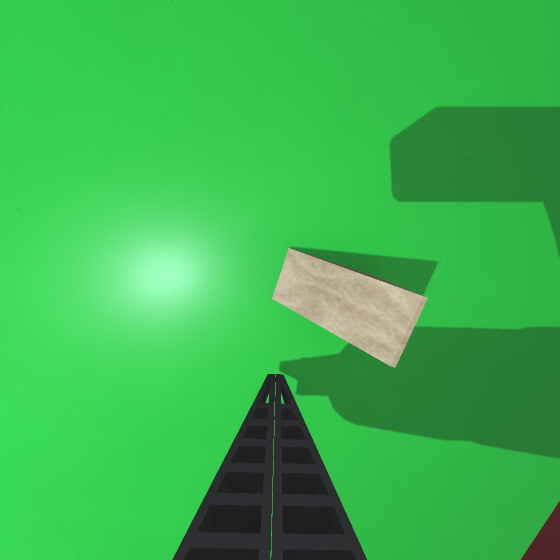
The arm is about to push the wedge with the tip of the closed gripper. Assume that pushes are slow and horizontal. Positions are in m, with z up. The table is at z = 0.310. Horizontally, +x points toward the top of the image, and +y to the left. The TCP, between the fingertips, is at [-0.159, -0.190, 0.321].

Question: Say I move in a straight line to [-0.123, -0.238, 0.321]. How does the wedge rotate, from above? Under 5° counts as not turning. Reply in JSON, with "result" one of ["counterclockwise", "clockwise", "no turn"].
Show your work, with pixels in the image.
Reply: The push goes from [275, 378] to [366, 318].
In the image, it goes mostly right.
The center of mass is at [343, 298].
The push's line passes below the center of mass.
Pushing right, below the center of mass, turns it counterclockwise.
Answer: {"result": "counterclockwise"}
